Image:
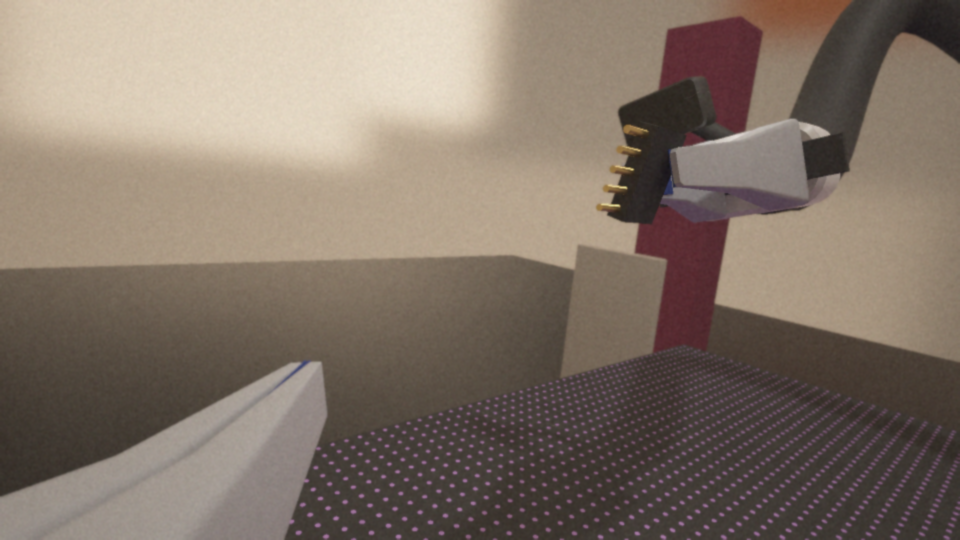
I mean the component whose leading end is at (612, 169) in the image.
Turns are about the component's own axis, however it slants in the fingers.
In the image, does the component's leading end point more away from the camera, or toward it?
toward

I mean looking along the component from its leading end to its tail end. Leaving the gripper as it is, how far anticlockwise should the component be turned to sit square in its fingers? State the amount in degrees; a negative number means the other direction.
30

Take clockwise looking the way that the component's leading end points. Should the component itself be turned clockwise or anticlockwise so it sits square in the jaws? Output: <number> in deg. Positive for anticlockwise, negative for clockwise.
-30

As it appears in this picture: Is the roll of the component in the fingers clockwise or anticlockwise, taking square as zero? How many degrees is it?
clockwise, 30°

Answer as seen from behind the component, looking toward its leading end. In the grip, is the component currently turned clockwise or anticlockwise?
anticlockwise
